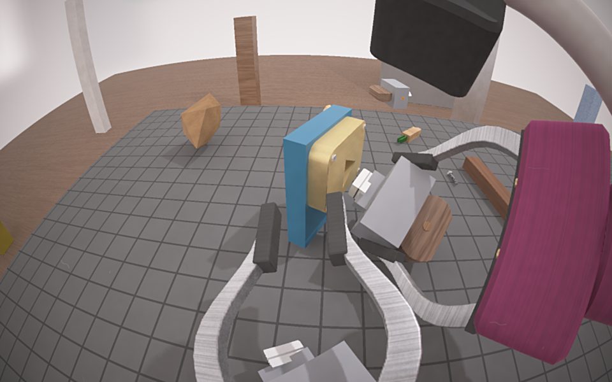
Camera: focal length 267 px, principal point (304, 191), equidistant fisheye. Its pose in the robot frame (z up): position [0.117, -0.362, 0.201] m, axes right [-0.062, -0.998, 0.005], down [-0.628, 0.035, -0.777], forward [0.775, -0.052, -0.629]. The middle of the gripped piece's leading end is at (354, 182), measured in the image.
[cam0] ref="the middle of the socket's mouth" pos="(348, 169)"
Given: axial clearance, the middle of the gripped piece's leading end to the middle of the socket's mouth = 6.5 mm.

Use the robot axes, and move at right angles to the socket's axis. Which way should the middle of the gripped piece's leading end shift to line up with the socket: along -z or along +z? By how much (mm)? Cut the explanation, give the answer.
8 mm +z
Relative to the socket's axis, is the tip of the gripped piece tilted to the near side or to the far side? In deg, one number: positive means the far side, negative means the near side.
-11
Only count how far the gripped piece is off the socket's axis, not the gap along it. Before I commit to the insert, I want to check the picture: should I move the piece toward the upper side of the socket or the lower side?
Move it toward the upper side in the picture.
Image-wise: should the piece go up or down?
Up
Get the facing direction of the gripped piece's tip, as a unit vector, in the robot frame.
[0.54, 0.78, 0.31]
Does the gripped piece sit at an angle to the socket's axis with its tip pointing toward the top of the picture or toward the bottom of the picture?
up
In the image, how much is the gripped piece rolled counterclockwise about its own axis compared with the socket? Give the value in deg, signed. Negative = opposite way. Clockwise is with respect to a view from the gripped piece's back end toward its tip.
29
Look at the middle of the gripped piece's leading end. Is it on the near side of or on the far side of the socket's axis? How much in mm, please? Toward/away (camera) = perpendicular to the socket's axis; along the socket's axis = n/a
Unclear from this view: somewhere between 2 mm to the near side and 9 mm to the far side. I'd look again from closer, or from another side.
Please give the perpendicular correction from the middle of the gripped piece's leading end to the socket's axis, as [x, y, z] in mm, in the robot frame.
[0.7, -0.5, 8.0]
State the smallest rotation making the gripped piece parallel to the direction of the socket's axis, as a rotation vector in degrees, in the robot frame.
[-15, 10, 0]
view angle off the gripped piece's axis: 87°
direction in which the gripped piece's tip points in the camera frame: [-0.81, -0.55, 0.18]
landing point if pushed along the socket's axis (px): (346, 179)
